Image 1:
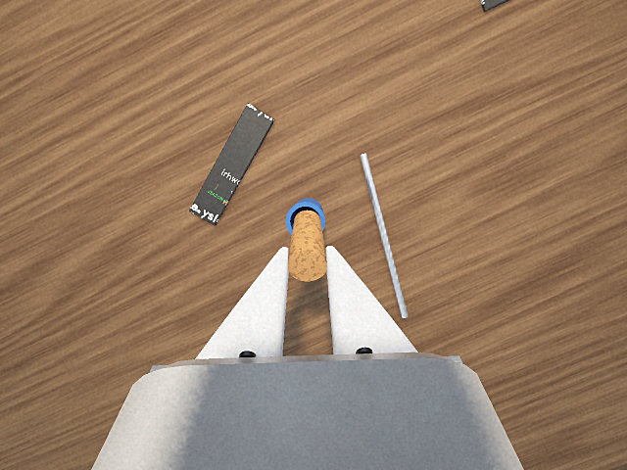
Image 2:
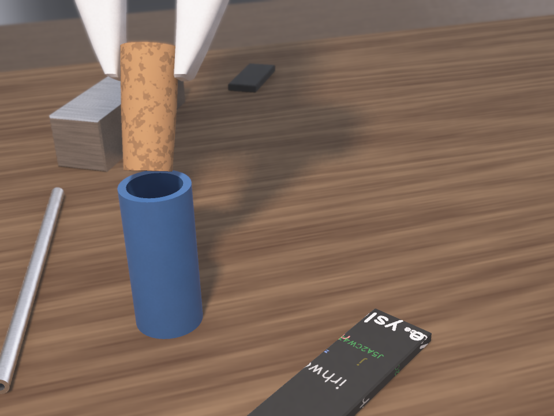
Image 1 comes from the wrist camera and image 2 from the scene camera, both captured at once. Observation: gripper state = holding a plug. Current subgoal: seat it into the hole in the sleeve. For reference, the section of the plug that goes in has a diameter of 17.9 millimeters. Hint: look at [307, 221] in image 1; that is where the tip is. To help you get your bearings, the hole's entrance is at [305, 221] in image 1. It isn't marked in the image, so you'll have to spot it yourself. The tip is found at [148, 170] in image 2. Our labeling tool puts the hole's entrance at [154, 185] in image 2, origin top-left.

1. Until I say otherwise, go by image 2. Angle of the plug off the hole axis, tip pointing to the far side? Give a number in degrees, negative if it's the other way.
-25

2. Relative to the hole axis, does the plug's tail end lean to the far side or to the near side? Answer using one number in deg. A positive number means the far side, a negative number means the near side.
25

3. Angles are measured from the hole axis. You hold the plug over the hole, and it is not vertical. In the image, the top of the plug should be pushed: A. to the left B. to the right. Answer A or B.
A

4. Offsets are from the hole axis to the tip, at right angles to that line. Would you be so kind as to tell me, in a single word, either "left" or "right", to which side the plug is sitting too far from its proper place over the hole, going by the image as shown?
left

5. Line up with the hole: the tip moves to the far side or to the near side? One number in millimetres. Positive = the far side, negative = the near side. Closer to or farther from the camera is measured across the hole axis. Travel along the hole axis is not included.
0.2
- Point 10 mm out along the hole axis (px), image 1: [304, 223]
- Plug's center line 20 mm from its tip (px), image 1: [307, 242]
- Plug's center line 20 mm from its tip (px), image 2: [149, 109]
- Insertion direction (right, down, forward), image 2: [0.02, 0.88, 0.47]
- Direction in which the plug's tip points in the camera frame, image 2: [-0.02, 1.00, 0.04]
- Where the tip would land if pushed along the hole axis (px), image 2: [149, 185]
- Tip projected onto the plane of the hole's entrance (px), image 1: [307, 220]

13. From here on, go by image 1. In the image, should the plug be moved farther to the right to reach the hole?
No

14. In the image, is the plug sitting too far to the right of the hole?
Yes
